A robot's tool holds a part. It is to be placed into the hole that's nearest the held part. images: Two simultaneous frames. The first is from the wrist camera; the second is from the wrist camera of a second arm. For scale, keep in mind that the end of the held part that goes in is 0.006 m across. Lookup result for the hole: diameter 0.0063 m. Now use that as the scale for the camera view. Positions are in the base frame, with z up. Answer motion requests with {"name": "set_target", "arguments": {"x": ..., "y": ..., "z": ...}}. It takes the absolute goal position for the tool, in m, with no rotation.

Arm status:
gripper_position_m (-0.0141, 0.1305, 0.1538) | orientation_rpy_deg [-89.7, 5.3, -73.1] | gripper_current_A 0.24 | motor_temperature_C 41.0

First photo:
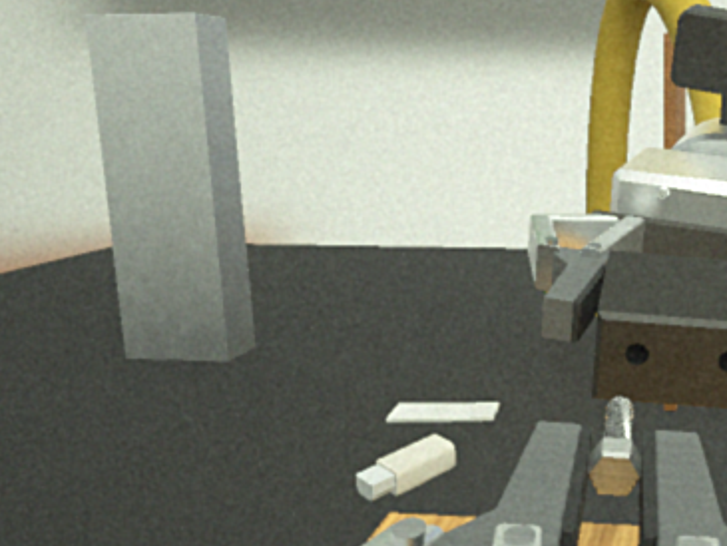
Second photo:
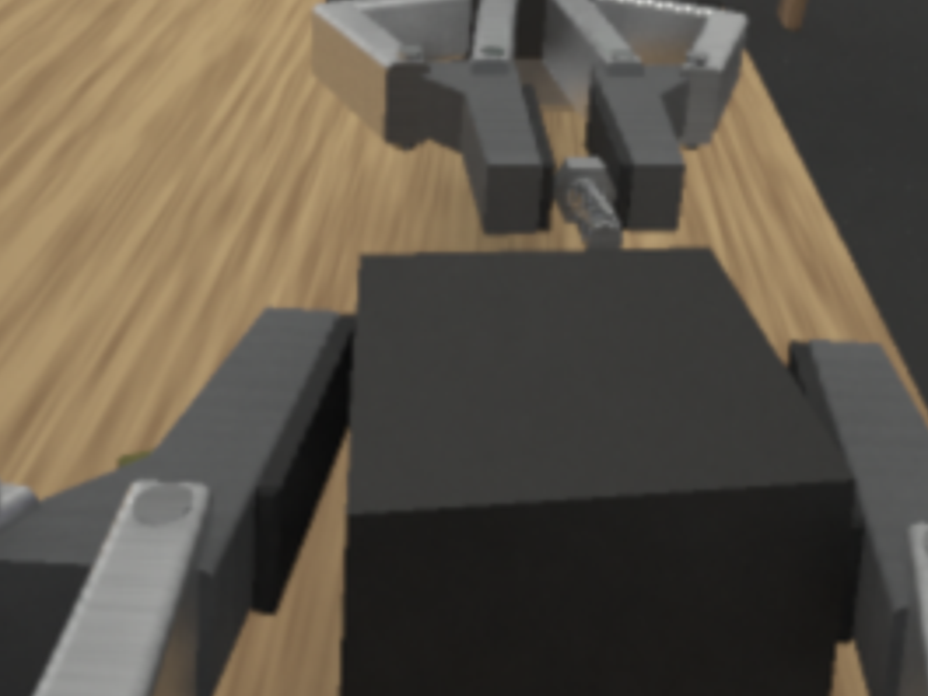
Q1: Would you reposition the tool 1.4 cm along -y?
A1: {"name": "set_target", "arguments": {"x": -0.0141, "y": 0.1165, "z": 0.1538}}
